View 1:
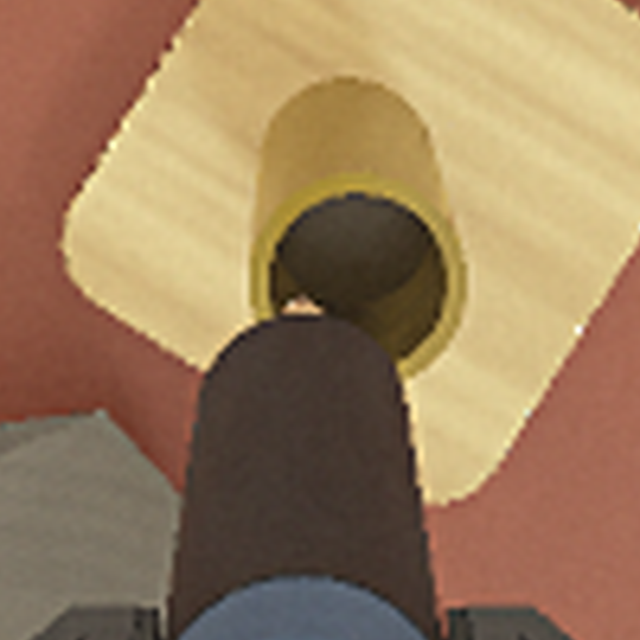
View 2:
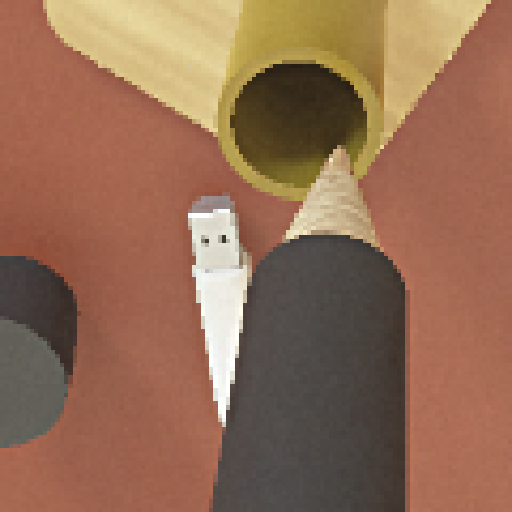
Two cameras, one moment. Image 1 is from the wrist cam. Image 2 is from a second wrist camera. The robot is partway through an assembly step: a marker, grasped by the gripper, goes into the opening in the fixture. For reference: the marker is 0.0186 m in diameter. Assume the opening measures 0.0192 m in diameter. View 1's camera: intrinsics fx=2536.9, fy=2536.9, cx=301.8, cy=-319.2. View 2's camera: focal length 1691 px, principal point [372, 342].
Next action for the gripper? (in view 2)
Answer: Move the marker 5.9 mm left and 0.8 mm farther from the camera. Then push it straight in.
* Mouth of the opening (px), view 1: [357, 282]
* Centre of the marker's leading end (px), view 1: [302, 307]
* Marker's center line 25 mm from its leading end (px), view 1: [302, 373]
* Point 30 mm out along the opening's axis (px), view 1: [364, 357]
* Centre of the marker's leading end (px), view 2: [339, 153]
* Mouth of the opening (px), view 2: [299, 125]
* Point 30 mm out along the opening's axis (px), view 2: [285, 225]
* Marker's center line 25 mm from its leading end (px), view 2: [332, 242]
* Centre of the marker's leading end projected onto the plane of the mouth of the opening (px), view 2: [341, 124]
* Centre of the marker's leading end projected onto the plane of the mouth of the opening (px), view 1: [302, 285]
